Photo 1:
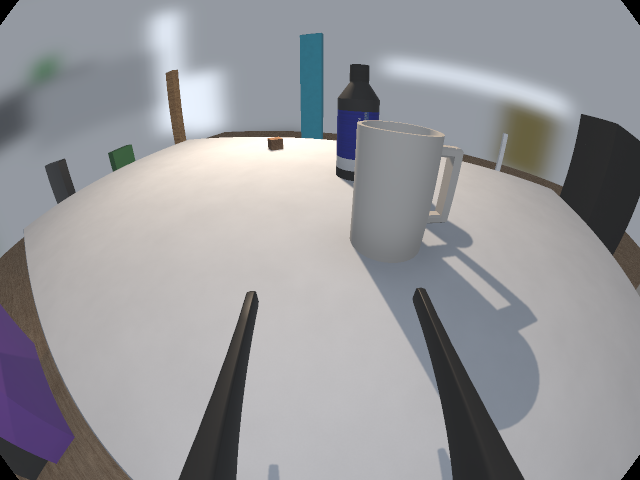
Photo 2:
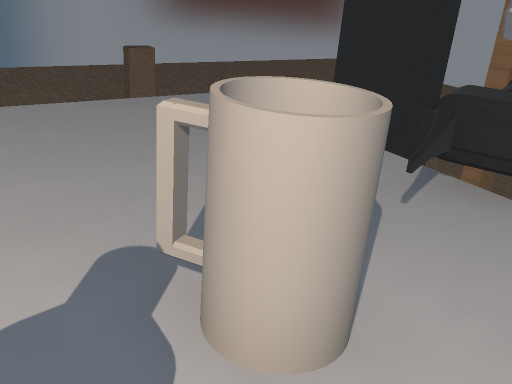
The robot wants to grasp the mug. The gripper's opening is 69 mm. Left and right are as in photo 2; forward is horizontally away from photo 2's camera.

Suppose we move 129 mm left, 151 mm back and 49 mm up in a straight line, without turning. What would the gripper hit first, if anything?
The mug
